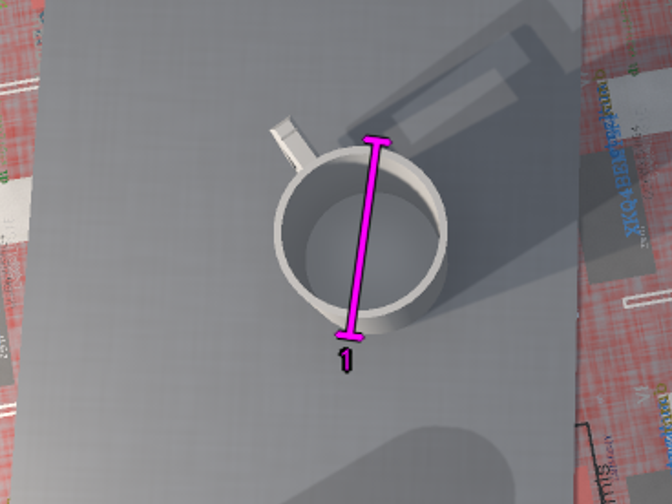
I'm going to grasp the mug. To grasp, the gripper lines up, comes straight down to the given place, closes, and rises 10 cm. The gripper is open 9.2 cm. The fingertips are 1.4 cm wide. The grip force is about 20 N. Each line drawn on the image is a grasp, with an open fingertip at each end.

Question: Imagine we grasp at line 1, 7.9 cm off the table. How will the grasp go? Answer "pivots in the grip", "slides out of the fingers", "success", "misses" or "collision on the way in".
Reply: success
